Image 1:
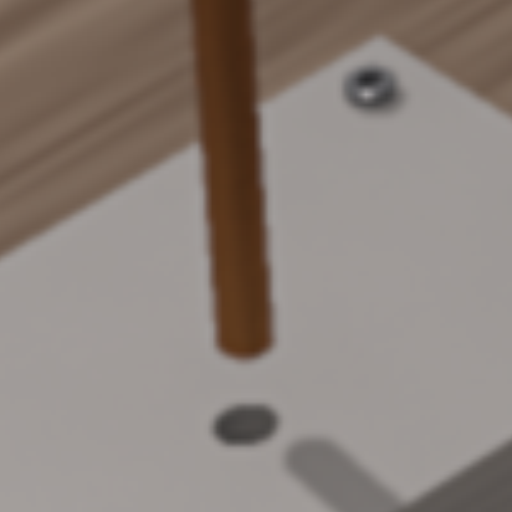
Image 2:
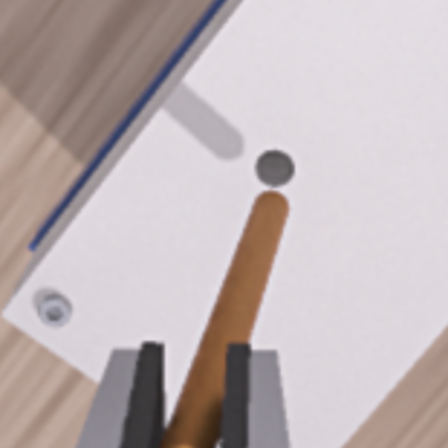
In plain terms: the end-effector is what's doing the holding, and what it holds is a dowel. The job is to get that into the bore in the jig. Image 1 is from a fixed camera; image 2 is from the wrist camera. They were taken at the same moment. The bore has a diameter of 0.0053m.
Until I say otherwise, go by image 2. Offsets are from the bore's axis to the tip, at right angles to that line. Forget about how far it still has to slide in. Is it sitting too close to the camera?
No
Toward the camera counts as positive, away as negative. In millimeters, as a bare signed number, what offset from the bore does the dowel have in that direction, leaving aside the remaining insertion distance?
-2.6
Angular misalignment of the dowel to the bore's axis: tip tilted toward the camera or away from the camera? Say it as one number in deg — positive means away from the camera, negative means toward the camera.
1.0
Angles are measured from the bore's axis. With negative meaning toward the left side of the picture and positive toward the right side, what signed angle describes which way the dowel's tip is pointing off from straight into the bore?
+4.9°
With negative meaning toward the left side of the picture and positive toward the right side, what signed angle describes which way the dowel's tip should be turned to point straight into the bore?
-4.9°
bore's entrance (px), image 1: (245,424)
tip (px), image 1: (245,345)
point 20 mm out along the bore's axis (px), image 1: (212,224)
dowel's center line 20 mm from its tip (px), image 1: (231,148)
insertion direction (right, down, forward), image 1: [0.14, 0.76, 0.63]
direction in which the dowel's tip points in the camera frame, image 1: [0.07, 0.74, 0.67]
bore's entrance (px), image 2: (274,168)
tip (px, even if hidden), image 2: (272,205)
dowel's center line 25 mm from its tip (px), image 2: (240,296)
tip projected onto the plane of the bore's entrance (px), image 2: (274,187)
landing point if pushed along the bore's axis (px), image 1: (255,403)
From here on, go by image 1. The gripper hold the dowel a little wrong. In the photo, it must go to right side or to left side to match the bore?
Left side
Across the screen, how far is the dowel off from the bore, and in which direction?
1.0 mm to the right
